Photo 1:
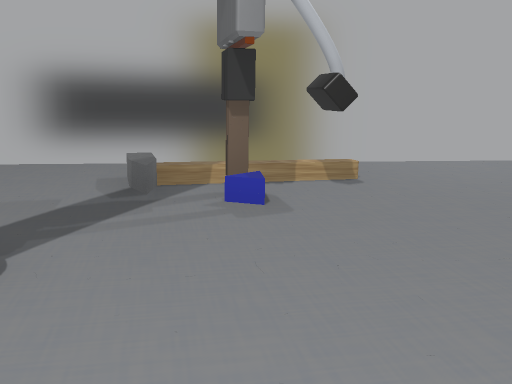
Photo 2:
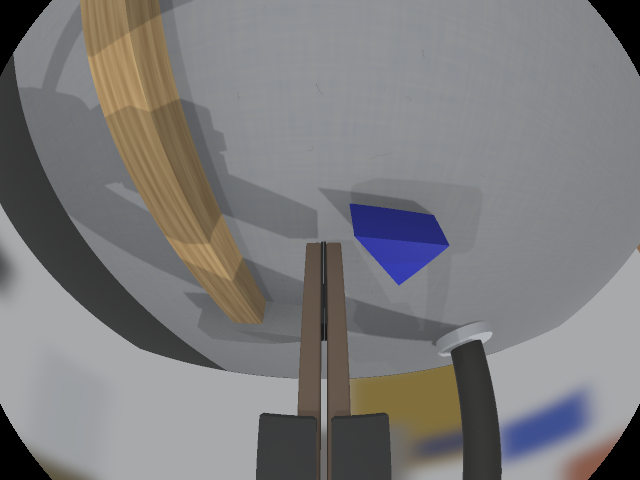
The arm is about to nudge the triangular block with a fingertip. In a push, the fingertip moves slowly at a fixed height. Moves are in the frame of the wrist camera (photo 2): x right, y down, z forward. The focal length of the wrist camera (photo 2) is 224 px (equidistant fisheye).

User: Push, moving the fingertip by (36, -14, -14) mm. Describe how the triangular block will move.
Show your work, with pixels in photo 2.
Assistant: The push goes from (323, 255) to (400, 226).
In photo 2, it goes mostly right.
The center of mass is at (398, 241). Projected to the push's height, it's at (400, 247).
The push's line passes above the center of mass.
Pushing right, above the center of mass, turns it clockwise.
Answer: It slides, and turns clockwise by about 55° (seen from above).
